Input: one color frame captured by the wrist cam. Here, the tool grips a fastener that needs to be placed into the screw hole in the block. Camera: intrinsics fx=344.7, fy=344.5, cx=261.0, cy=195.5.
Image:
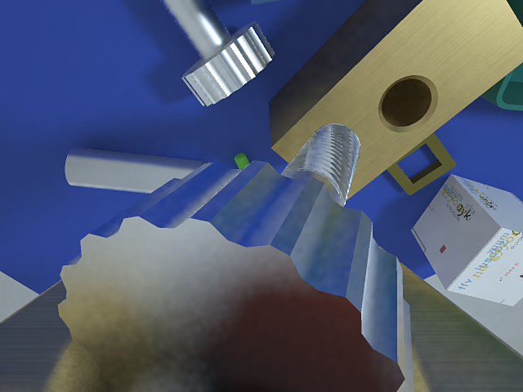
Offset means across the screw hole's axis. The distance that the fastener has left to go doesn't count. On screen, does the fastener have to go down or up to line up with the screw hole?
Up
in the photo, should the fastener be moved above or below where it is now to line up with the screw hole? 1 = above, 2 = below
1
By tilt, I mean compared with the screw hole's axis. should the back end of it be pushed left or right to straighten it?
right
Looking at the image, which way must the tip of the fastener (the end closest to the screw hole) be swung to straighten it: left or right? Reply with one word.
left
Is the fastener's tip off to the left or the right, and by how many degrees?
The right, 19°
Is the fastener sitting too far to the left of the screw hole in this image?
Yes
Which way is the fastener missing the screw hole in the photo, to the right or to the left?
It's missing it to the left.
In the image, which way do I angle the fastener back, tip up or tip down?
Tip up
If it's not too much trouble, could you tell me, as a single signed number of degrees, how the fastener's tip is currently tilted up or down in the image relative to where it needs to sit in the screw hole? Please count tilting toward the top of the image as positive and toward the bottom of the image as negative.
-7°
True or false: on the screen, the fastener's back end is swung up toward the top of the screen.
True
